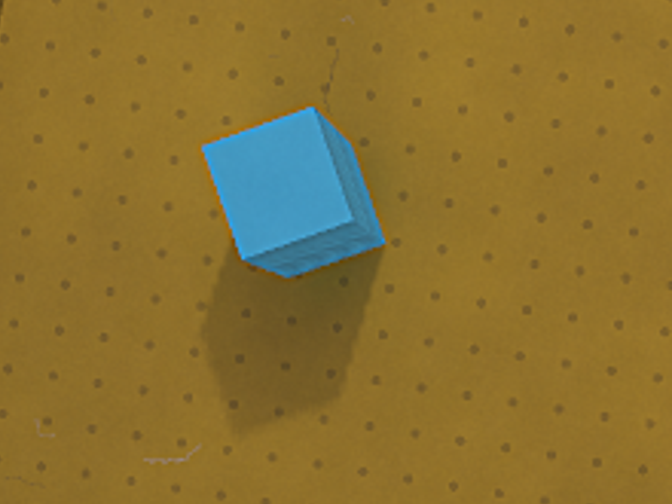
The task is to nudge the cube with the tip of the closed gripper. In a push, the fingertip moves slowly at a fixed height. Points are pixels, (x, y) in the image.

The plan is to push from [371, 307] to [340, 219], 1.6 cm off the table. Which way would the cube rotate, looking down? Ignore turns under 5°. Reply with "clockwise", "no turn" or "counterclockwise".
counterclockwise
